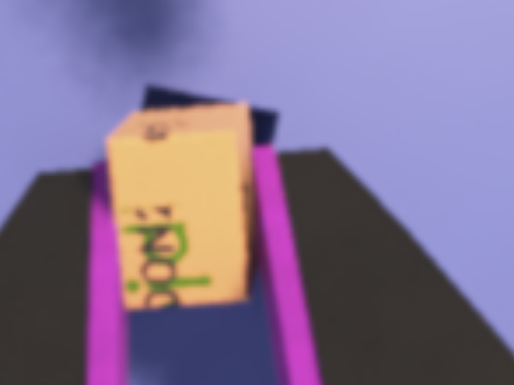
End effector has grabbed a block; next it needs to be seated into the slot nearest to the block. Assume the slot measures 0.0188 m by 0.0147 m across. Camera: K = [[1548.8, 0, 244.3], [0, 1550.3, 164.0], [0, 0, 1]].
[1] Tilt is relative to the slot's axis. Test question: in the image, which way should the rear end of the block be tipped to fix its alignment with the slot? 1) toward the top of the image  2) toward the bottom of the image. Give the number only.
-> 1

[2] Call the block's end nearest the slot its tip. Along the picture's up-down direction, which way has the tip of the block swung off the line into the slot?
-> Upward

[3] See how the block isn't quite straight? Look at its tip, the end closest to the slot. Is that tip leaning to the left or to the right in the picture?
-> Right

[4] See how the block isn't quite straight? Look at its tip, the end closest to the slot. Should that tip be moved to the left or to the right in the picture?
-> Left

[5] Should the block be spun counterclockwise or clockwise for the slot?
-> Clockwise

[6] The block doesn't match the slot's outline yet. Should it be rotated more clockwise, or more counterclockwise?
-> It should be rotated more clockwise.
